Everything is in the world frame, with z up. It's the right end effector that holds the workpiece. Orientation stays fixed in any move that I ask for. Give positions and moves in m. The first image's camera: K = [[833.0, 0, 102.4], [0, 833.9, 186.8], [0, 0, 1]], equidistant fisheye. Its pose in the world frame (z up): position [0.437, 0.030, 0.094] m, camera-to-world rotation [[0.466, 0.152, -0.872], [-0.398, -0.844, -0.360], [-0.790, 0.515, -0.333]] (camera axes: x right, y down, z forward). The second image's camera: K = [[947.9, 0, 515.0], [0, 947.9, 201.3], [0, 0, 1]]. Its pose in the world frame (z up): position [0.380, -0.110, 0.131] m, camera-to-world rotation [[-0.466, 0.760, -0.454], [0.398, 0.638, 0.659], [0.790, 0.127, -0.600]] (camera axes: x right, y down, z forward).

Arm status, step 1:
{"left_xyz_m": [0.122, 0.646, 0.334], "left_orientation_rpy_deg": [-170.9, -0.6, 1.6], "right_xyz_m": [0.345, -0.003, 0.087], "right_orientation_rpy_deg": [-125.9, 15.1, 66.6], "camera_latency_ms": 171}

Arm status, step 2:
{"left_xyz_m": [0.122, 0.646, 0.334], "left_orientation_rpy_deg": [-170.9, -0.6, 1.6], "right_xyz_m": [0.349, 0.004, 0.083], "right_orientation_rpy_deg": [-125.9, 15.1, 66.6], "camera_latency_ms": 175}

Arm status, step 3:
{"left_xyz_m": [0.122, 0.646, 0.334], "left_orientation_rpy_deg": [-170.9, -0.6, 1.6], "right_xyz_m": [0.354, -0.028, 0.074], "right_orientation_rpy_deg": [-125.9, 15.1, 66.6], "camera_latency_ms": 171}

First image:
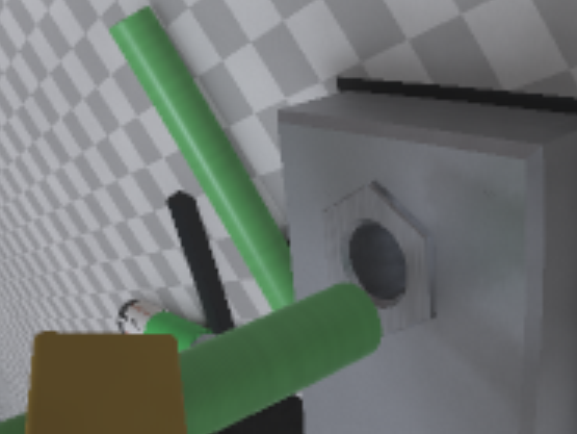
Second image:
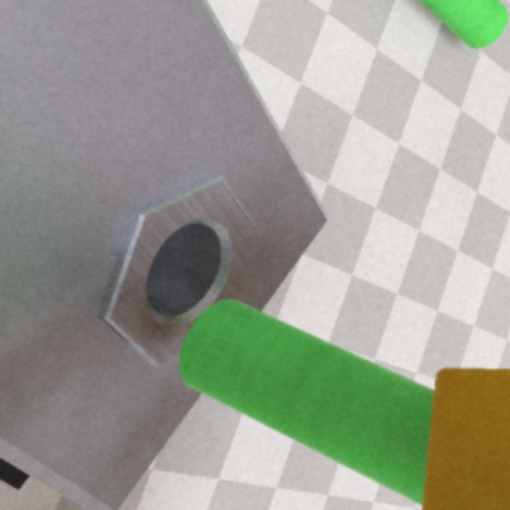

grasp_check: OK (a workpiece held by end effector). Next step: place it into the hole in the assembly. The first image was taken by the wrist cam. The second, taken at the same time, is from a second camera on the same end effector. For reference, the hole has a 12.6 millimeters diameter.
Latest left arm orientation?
[-170.9, -0.6, 1.6]
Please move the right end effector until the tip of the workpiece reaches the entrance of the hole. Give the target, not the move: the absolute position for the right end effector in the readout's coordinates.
[0.347, -0.029, 0.062]
